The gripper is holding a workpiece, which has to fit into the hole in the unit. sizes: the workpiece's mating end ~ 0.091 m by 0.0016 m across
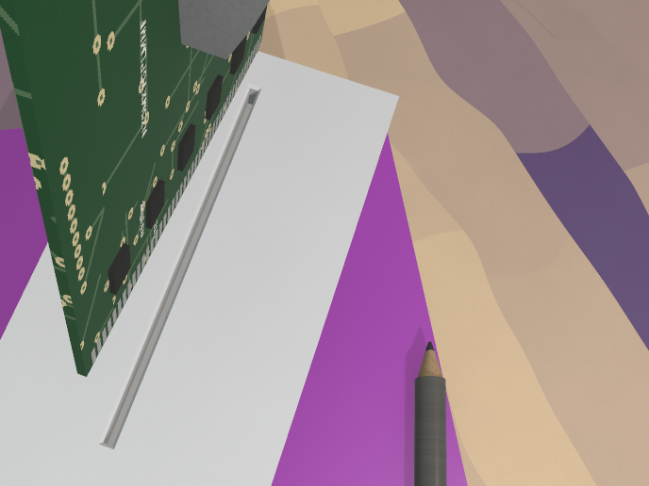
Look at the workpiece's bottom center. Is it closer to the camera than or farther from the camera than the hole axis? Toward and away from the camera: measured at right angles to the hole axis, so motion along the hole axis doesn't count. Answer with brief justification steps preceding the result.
Bottom at [185, 181], hole at [187, 249]
Gap along the axis ≈ 18.9 mm
Pushed straight in, it lands at [185, 229]
Its miss has a component of 20.3 px farther from the camera
Scale that way ≈ 4.09 px/mm
Offset = 20.3 / 4.09 = 5.0 mm
Final answer: Farther

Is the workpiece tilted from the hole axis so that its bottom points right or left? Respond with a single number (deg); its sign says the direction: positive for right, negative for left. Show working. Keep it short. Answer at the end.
Bottom at [185, 181]
20 mm back along its center line: [190, 93]
If it were straight, that would be at [184, 113]
The difference has a component of 6.8 px right
At about 6.12 px/mm, that's 6.8 / 6.12 = 1.1 mm
Its rear end leans asin(1.1 / 20) = 3° that way, so its bottom points left
Final answer: -3

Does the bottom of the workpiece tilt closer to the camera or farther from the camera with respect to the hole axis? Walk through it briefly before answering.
Bottom at [185, 181]
20 mm back along its center line: [190, 93]
If it were straight, that would be at [184, 113]
The difference has a component of 21.1 px farther from the camera
At about 5.15 px/mm, that's 21.1 / 5.15 = 4.1 mm
Its rear end leans asin(4.1 / 20) = 12° that way, so its bottom points closer to the camera
Final answer: Closer

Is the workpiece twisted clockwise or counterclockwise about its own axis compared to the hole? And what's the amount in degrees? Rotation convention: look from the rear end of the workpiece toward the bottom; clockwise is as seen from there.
Clockwise, 1°
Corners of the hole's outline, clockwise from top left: [247, 92], [256, 94], [115, 437], [106, 433]
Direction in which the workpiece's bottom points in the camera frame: [-0.08, 0.47, 0.88]
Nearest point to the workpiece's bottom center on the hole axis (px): [187, 204]
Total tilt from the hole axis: 12°
